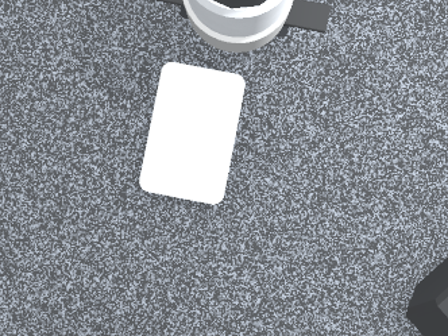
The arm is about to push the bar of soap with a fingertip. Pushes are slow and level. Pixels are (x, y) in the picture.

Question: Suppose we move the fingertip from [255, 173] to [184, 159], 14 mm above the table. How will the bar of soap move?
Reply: It slides, and turns clockwise by about 30° (seen from above).
